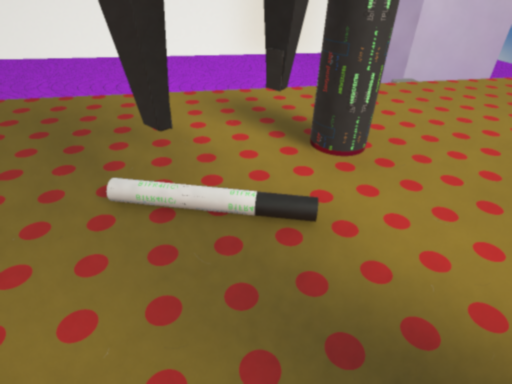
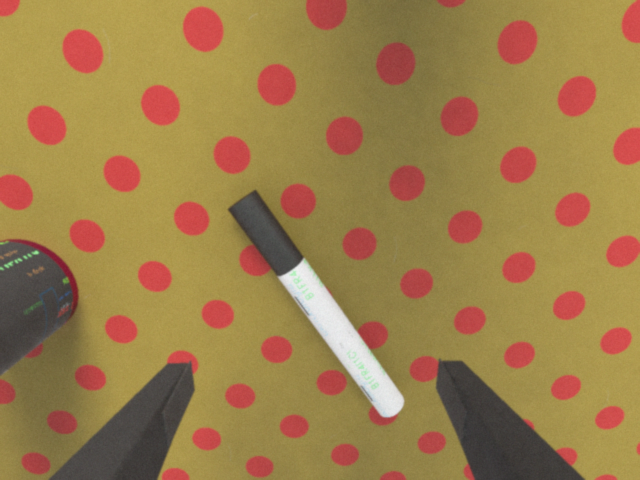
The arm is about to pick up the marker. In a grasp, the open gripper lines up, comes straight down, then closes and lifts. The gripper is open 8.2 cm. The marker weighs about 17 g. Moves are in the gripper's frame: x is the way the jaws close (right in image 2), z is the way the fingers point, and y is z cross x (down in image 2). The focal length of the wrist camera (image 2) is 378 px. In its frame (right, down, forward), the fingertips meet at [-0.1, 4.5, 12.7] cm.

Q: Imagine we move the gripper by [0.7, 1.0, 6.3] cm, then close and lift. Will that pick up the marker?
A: No.

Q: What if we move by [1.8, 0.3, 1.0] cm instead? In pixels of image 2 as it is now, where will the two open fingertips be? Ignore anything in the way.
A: [253, 365] and [477, 363]

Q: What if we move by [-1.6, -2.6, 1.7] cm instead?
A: [155, 284] and [384, 283]

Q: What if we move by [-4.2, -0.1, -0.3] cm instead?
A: [60, 380] and [313, 377]

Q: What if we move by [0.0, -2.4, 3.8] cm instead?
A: [215, 266] and [414, 265]

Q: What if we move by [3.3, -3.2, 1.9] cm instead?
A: [292, 266] and [519, 265]

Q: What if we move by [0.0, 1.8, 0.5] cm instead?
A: [202, 407] and [428, 405]

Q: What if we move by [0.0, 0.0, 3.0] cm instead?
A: [215, 328] and [414, 326]
